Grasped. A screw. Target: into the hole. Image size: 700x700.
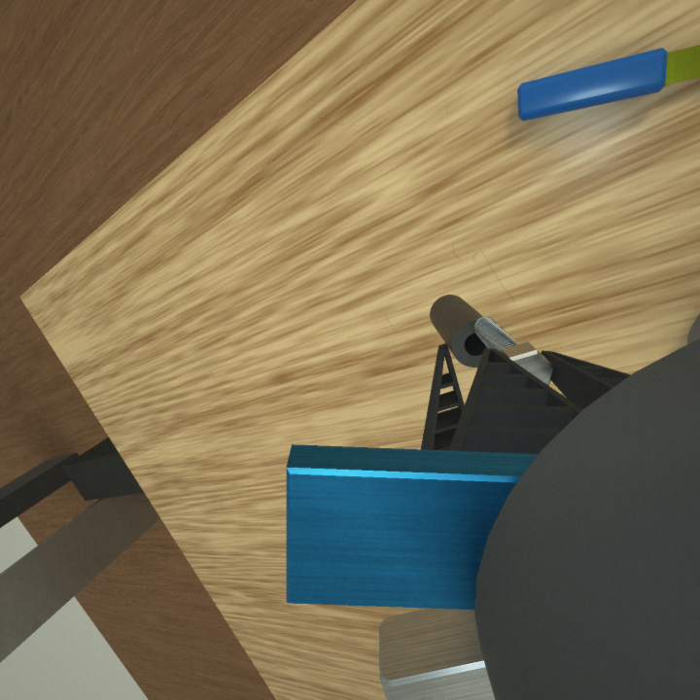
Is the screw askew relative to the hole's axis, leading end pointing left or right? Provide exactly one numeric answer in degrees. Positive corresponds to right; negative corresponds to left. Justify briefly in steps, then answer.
Leading end at (485, 326)
30 mm back along its center line: (509, 353)
If it were straight, that would be at (514, 353)
The difference has a component of 5.1 px left
At about 3.34 px/mm, that's 5.1 / 3.34 = 1.5 mm
Its rear end leans asin(1.5 / 30) = 3° that way, so its leading end points right
So: 3
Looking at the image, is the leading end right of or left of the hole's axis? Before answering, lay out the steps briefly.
Leading end at (485, 326), hole at (476, 344)
Gap along the axis ≈ 1.9 mm
Pushed straight in, it lands at (483, 325)
Its miss has a component of 5.0 px right
Scale that way ≈ 2.69 px/mm
Offset = 5.0 / 2.69 = 1.9 mm
So: Right
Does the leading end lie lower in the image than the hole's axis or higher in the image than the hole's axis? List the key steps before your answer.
Leading end at (485, 326), hole at (476, 344)
Gap along the axis ≈ 1.9 mm
Pushed straight in, it lands at (483, 325)
Its miss has a component of 19.2 px up in the image
Scale that way ≈ 2.59 px/mm
Offset = 19.2 / 2.59 = 7.4 mm
So: Higher
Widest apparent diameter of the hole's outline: 25 px
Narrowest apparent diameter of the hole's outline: 23 px
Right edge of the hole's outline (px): (488, 344)
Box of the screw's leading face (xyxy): [474, 316, 495, 336]
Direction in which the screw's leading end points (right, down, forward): [0.05, -0.31, 0.95]
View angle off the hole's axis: 24°
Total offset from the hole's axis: 7.6 mm
